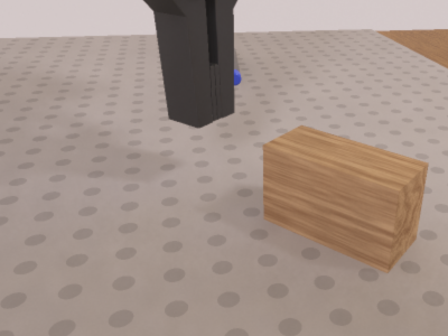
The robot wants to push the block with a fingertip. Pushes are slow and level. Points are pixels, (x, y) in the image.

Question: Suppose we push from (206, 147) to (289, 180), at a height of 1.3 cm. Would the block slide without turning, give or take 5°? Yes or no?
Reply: Yes
